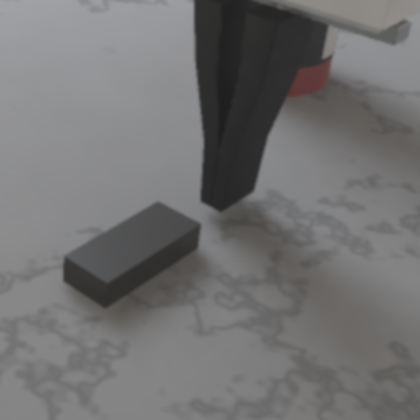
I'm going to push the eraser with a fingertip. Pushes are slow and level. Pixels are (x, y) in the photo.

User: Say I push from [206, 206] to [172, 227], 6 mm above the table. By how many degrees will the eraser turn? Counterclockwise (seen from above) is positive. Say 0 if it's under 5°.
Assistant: 0
